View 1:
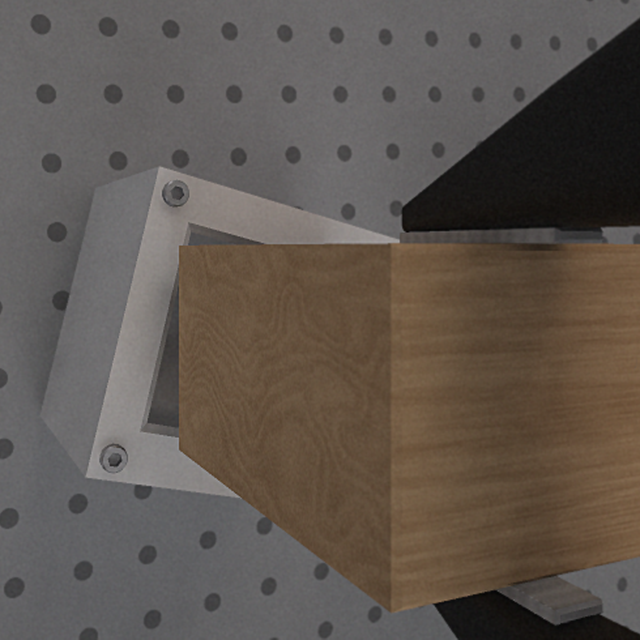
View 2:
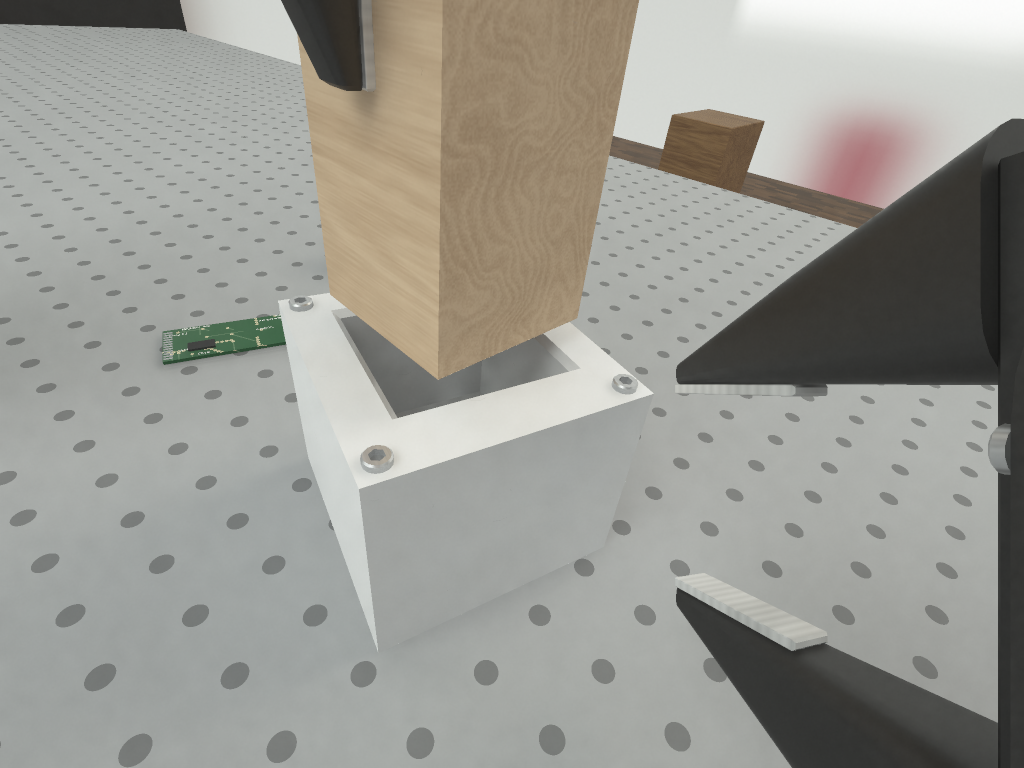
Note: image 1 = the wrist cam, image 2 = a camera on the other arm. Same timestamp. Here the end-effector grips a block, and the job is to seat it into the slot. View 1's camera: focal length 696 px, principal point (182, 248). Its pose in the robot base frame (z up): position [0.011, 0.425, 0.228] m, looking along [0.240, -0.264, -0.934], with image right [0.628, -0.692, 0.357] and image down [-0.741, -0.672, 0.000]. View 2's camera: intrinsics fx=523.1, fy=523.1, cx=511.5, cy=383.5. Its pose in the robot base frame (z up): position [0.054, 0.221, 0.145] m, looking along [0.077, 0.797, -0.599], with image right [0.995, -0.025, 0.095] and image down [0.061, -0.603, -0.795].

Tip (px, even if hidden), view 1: (267, 342)
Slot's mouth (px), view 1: (257, 345)
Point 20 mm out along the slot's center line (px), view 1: (296, 357)
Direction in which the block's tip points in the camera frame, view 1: [-0.36, 0.00, 0.93]
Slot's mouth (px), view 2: (450, 338)
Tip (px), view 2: (454, 309)
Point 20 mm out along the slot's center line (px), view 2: (452, 272)
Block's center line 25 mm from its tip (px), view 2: (457, 220)
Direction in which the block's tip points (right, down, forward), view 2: [-0.09, 0.80, 0.60]
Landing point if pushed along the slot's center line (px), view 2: (453, 334)
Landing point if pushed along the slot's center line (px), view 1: (253, 338)

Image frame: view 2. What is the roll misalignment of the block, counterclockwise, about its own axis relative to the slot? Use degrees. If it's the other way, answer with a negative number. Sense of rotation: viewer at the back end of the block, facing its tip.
14

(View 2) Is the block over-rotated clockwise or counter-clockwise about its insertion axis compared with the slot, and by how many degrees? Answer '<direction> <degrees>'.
counter-clockwise 14

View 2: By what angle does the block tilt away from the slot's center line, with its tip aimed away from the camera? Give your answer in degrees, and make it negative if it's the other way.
0

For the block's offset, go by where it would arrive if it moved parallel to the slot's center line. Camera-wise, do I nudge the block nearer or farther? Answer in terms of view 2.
nearer

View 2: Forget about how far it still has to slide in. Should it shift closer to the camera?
Yes
